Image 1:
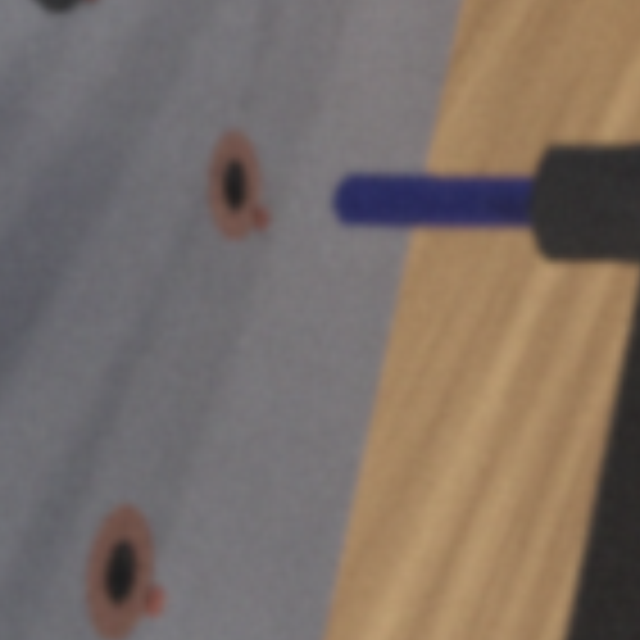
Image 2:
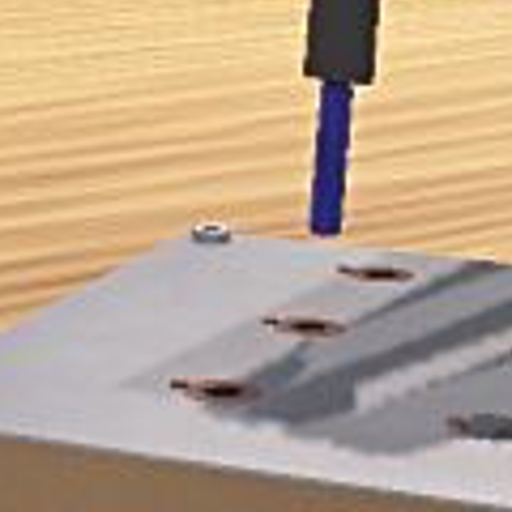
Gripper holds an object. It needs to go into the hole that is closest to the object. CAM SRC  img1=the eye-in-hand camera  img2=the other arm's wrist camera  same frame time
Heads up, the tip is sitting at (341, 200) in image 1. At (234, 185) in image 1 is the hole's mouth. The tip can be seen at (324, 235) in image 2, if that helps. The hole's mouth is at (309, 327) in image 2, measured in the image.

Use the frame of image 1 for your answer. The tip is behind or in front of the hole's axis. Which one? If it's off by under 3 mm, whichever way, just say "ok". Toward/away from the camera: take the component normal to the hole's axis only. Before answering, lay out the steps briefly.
Image 1: tip at (341, 200), hole at (234, 185)
Image 2: tip at (324, 235), hole at (309, 327)
Let g be the gap along the axis, d the offset away from image 1's camera, and s the offset downward in image 1
s ≈ 1.8 mm
In image 1 it looks 7.9 mm out along the axis: 0.88 g + 0.47 d = 7.9
In image 2 it looks 1.7 mm across the axis (right is positive): -0.96 d - 0.28 s = 1.7
Solving: g = 10.2 mm, d = -2.3 mm
Final answer: ok
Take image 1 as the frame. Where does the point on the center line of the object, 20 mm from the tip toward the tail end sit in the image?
(579, 202)
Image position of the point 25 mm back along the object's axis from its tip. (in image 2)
(343, 22)
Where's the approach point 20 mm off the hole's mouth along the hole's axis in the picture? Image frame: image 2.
(310, 153)
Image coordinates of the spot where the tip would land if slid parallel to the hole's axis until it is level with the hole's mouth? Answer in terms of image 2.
(323, 322)
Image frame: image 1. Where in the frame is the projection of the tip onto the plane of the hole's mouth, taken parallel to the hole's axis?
(220, 210)
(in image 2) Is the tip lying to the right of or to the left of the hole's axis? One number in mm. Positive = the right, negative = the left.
1.7
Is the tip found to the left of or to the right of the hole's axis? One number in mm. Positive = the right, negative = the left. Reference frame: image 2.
1.7
